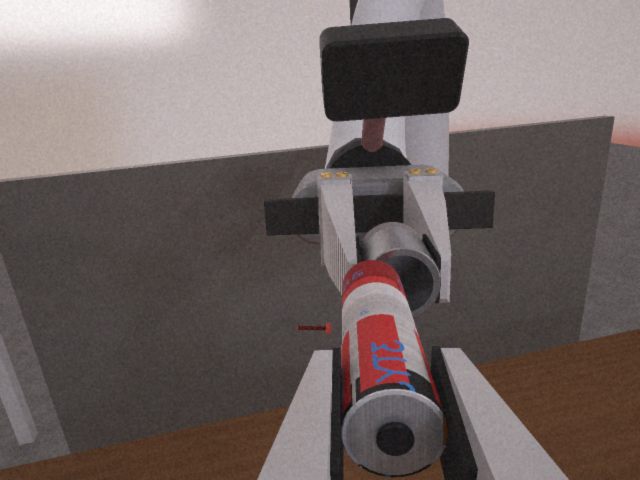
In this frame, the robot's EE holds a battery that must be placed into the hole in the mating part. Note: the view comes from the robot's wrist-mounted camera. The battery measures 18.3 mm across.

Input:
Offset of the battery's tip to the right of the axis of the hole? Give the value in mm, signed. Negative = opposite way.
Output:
-9.3
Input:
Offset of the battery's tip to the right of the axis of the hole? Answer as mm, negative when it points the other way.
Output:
-9.3
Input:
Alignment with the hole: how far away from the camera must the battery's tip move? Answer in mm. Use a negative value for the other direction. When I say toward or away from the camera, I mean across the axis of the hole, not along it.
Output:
+2.7
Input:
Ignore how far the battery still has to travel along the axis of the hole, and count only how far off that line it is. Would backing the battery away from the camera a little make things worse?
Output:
No
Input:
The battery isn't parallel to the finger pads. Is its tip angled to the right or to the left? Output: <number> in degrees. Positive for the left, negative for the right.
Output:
0
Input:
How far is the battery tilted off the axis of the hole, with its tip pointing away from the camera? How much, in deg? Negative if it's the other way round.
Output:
0
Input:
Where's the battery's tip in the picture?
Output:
(371,287)
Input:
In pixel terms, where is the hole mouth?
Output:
(401,284)
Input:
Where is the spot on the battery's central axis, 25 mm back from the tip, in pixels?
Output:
(377,325)
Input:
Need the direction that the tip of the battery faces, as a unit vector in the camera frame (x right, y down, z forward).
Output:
[0.05, -0.29, 0.96]
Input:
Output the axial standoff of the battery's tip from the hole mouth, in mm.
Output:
3.0 mm
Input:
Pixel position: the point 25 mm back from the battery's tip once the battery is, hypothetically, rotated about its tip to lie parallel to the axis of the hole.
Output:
(377,325)
